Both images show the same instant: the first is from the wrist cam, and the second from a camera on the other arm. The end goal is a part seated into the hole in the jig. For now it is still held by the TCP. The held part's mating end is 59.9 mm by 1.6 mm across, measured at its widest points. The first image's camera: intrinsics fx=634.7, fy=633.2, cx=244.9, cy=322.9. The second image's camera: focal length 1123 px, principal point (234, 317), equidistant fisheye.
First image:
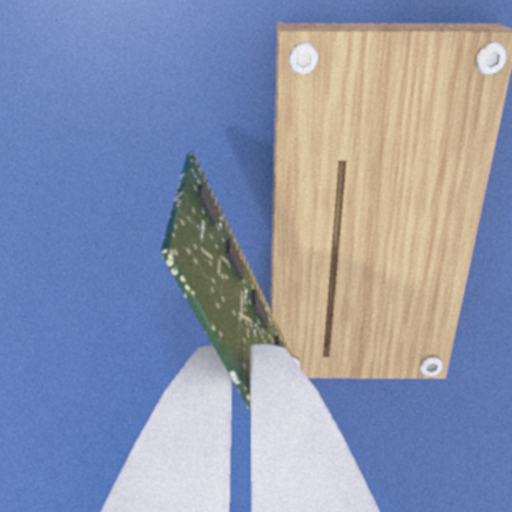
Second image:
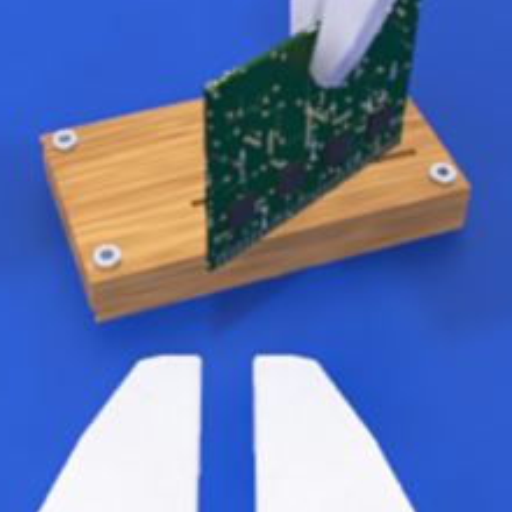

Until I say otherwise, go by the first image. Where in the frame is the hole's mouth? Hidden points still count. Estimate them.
(333, 267)
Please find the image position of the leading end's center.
(244, 263)
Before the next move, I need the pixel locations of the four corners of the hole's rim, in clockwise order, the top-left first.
(338, 162), (346, 162), (329, 355), (322, 355)
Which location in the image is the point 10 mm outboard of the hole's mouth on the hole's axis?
(337, 285)
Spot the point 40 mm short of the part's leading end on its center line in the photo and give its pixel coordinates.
(243, 358)
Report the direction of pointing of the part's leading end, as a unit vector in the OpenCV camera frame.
[0.01, -0.54, 0.84]
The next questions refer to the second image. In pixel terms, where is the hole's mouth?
(306, 176)
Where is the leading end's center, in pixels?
(309, 203)
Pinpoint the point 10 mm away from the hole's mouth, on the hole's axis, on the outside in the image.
(308, 147)
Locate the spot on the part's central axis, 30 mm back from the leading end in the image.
(317, 99)
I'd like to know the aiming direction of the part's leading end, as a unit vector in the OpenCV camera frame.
[-0.01, 0.63, 0.78]
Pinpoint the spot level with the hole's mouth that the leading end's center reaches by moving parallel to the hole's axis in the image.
(305, 255)
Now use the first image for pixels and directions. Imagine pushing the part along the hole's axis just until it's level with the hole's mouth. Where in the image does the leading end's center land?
(244, 234)
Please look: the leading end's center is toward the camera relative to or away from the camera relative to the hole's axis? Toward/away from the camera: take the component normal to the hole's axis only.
toward
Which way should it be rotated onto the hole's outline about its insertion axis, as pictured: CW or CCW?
CW
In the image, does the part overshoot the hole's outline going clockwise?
No.
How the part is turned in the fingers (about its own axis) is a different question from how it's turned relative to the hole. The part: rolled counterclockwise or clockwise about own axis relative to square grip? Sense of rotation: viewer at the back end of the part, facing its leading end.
counterclockwise
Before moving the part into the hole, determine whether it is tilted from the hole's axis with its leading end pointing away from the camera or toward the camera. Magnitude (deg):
0°
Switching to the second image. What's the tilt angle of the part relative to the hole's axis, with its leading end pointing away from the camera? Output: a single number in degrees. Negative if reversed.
0
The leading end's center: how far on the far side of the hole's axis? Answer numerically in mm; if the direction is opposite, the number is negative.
-26
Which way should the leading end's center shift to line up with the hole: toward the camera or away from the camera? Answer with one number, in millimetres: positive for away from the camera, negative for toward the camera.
26
